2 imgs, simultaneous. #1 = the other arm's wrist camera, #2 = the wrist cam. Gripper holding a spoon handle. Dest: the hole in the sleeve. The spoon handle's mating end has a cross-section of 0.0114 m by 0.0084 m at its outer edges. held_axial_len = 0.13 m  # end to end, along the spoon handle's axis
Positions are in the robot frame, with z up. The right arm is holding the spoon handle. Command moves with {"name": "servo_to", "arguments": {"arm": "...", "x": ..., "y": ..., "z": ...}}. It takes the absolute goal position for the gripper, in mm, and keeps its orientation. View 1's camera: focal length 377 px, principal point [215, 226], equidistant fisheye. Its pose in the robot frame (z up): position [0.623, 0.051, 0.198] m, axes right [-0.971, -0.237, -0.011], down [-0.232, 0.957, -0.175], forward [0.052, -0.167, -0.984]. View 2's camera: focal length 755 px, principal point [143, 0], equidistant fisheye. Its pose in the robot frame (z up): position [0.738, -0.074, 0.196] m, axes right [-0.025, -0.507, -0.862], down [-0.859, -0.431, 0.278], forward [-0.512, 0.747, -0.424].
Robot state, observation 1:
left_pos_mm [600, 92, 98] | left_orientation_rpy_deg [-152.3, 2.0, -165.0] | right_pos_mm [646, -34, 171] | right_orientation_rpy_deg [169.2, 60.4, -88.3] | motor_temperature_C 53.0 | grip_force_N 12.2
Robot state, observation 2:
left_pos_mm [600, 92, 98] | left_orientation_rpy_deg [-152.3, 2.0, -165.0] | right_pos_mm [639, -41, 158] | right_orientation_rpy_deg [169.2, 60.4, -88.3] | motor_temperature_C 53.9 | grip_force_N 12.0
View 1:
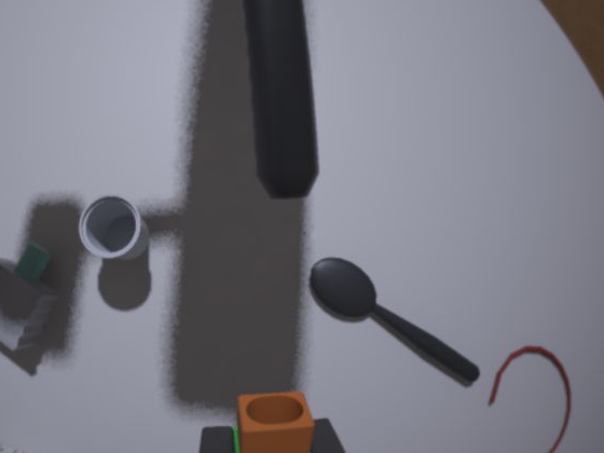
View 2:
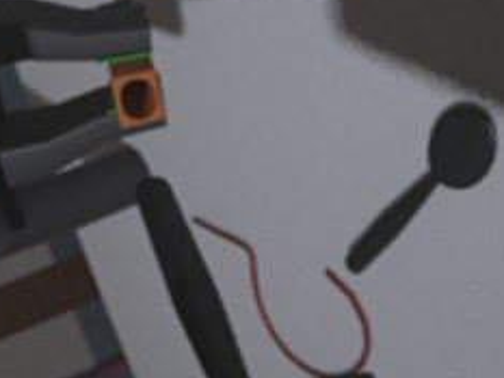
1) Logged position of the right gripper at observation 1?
[646, -34, 171]

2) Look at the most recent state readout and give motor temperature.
53.9 C

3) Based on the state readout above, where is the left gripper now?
[600, 92, 98]
